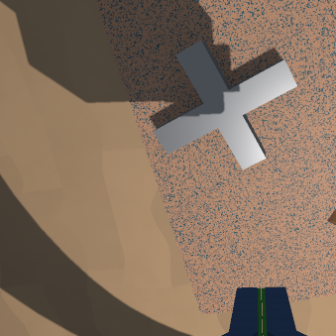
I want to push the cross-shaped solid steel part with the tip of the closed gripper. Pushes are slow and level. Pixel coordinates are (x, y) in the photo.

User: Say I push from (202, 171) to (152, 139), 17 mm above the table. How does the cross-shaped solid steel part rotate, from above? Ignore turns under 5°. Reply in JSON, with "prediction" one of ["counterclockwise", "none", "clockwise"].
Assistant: {"prediction": "clockwise"}
